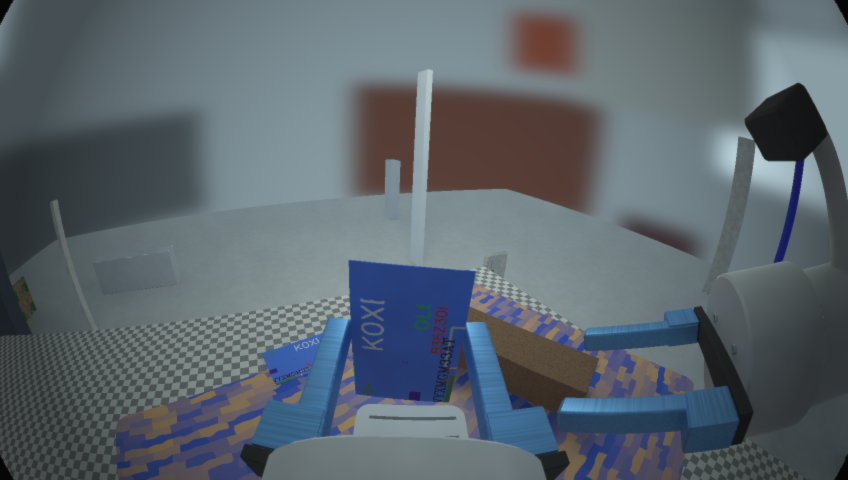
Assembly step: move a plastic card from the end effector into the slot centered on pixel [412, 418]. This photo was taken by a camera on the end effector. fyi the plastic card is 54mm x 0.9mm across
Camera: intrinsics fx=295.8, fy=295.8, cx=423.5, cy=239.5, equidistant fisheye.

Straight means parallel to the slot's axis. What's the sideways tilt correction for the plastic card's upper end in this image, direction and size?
Left, 2.3°
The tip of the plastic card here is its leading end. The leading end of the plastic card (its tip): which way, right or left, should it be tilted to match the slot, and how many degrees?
Right, 2.3°
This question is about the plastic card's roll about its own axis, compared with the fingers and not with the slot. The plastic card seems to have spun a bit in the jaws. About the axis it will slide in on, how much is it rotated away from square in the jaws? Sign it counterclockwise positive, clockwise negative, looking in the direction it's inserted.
-2.8°
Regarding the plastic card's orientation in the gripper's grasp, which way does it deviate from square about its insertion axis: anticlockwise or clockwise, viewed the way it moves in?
Clockwise
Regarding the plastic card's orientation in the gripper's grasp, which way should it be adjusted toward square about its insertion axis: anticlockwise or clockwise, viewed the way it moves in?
Anticlockwise
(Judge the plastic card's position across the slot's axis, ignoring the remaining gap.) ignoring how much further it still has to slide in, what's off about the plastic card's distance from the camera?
it's too close
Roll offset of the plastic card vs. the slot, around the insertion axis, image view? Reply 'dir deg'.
cw 2.8
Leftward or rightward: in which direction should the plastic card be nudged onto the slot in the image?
Rightward
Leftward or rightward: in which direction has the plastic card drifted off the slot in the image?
Leftward
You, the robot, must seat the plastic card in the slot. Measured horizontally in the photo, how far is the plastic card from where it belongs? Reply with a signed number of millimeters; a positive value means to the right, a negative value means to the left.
-6.7 mm
